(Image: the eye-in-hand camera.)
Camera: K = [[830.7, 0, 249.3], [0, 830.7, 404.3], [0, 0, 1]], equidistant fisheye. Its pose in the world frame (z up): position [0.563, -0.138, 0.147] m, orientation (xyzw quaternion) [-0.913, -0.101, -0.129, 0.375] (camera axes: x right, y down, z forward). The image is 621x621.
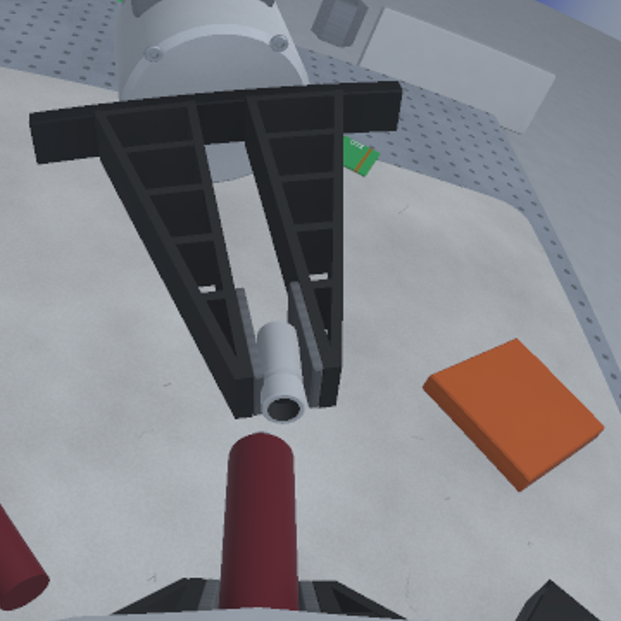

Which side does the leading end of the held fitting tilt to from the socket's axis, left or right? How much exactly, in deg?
Right, 2 deg

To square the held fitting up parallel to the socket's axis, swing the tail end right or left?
Right

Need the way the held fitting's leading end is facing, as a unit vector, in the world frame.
[-0.01, 0.98, -0.19]

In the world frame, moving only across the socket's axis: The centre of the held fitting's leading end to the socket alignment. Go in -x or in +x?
+x

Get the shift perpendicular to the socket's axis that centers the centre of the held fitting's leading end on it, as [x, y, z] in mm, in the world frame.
[4.4, 0.6, 1.7]

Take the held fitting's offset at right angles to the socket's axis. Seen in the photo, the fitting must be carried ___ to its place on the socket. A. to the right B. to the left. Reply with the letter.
A

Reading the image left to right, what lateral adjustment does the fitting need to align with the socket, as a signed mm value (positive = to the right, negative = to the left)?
+5 mm

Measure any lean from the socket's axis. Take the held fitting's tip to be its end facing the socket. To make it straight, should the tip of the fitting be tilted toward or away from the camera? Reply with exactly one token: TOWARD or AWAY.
TOWARD

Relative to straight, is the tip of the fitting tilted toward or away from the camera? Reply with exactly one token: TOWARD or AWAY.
AWAY

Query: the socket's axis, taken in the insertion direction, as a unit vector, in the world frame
[-0.12, 0.99, -0.03]
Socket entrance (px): (283, 409)
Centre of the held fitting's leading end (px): (261, 443)
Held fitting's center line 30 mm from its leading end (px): (259, 555)
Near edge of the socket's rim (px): (283, 398)
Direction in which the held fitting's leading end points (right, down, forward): [0.02, -0.56, 0.83]
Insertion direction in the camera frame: [-0.03, -0.70, 0.71]
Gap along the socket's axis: 9 mm
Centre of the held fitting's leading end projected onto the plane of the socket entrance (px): (259, 411)
